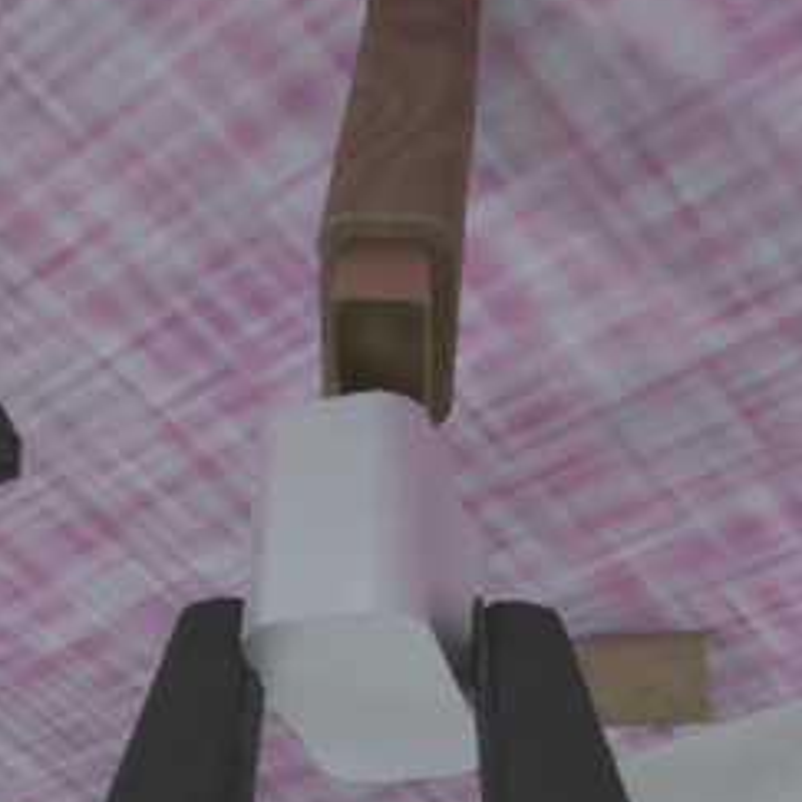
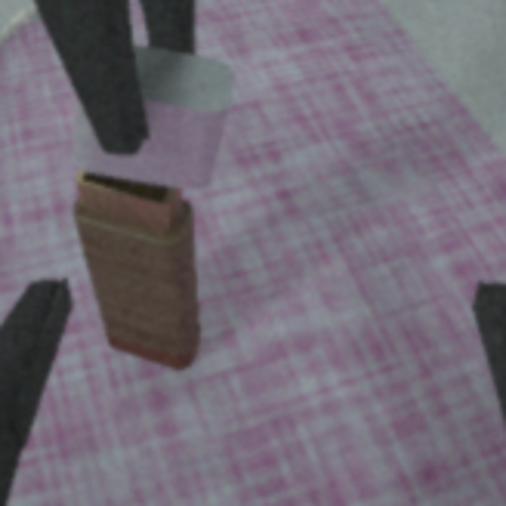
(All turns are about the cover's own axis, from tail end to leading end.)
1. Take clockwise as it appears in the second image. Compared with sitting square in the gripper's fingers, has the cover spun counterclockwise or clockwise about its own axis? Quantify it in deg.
counterclockwise, 15°
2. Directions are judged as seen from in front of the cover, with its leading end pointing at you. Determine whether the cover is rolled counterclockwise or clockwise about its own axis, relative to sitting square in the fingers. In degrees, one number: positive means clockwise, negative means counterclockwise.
15
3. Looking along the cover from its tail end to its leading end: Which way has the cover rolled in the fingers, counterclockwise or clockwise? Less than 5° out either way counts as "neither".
counterclockwise
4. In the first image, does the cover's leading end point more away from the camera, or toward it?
away
